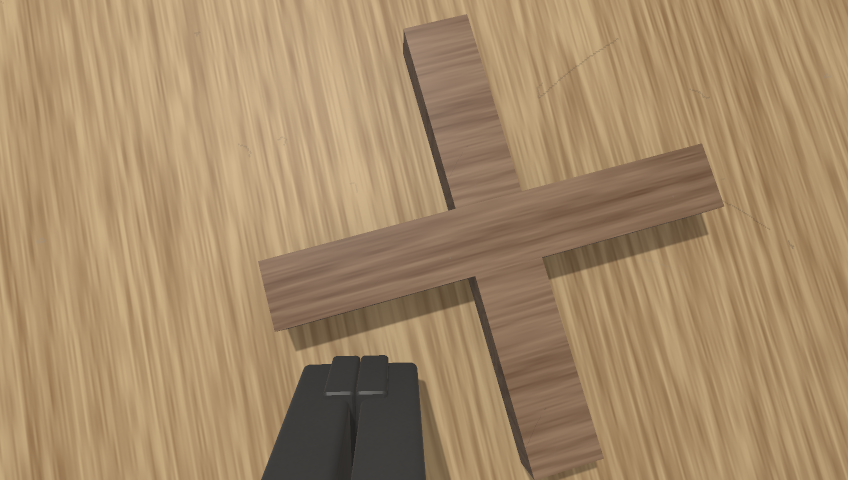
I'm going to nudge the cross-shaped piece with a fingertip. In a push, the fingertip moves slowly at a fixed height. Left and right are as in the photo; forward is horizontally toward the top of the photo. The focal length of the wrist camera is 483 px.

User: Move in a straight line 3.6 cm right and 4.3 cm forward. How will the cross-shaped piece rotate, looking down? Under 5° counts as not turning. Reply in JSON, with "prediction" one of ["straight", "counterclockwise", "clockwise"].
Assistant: {"prediction": "straight"}

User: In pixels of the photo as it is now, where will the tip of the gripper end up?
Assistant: (497, 233)

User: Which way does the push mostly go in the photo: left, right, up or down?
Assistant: up

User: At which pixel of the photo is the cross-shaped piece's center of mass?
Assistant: (493, 236)
